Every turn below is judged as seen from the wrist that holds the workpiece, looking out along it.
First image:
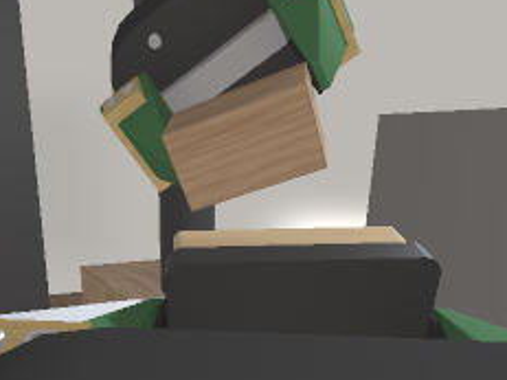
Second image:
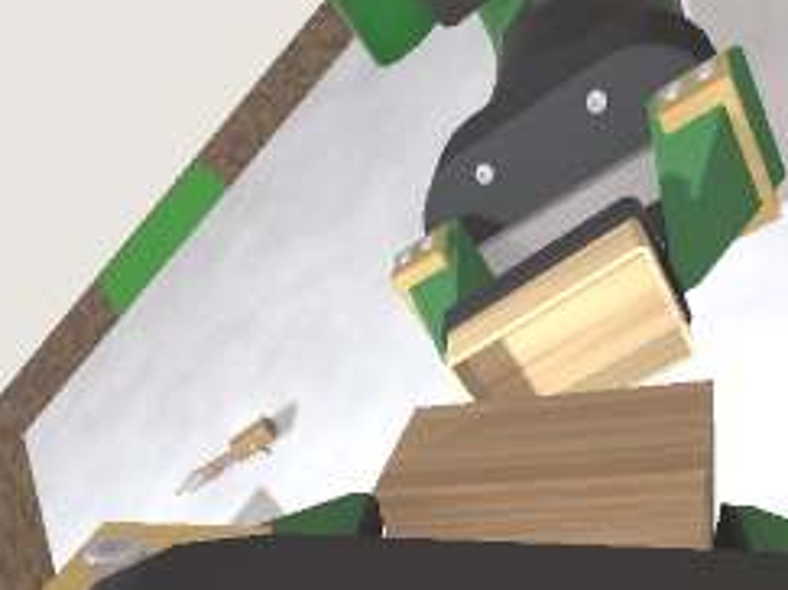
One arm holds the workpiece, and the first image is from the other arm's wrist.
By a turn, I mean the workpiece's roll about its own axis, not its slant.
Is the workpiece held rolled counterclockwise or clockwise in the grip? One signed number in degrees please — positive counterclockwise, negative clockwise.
12
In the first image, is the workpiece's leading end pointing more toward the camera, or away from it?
Toward
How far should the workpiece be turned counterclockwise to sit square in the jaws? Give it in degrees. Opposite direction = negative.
-12
